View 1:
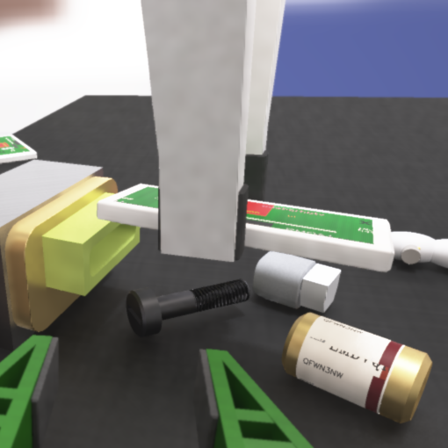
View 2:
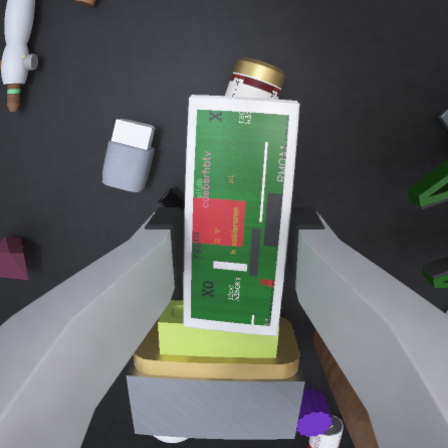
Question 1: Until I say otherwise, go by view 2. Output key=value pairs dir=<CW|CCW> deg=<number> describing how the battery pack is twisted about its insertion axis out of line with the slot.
dir=CW deg=7

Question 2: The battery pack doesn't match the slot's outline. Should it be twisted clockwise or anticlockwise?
anticlockwise

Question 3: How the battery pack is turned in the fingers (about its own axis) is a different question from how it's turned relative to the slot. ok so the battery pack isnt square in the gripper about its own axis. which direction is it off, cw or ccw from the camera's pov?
cw

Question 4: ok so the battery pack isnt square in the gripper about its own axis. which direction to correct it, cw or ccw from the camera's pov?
ccw

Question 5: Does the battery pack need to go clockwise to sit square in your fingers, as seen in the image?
No

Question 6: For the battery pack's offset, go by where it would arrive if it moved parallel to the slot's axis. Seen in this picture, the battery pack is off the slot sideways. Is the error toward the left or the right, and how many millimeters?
Toward the right, 5.1 mm

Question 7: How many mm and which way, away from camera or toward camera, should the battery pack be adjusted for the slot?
20.2 mm away from the camera.

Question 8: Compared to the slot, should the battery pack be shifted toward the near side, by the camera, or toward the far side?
Toward the far side, 20.2 mm.
